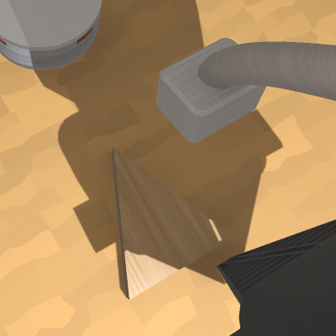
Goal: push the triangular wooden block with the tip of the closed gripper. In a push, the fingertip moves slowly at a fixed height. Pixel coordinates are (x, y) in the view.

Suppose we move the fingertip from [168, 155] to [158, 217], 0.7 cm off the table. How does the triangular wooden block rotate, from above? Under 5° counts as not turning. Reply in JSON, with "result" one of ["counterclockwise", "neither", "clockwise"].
{"result": "neither"}
